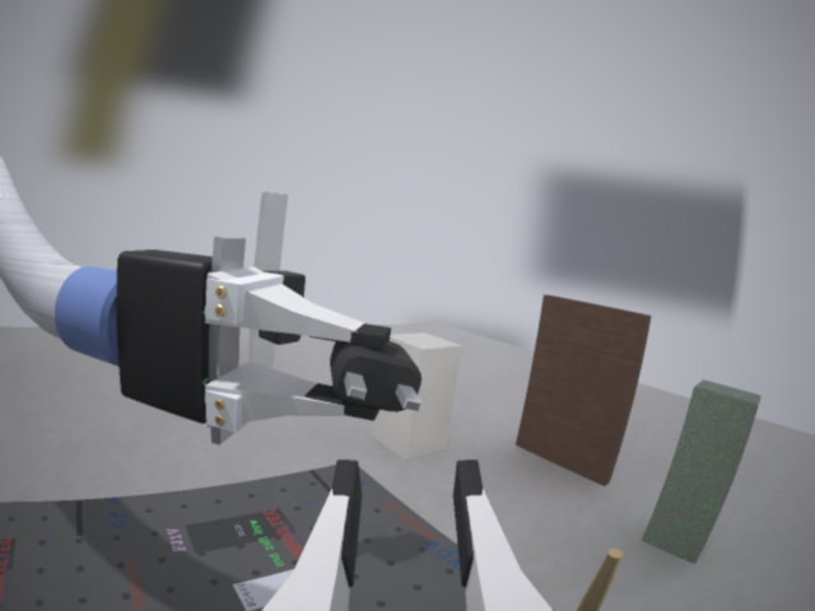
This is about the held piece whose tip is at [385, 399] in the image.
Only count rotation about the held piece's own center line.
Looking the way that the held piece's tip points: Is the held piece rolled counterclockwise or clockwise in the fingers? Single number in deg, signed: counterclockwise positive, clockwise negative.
11

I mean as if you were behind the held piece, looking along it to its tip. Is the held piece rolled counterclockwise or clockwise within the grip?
Counterclockwise
